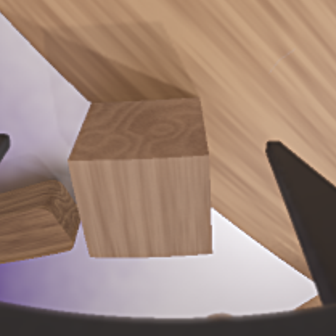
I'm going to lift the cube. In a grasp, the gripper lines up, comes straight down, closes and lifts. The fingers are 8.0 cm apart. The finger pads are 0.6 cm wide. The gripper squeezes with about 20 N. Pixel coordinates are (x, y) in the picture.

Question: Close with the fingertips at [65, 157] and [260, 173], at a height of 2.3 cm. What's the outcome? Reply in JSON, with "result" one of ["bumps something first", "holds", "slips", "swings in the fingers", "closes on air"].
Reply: {"result": "holds"}
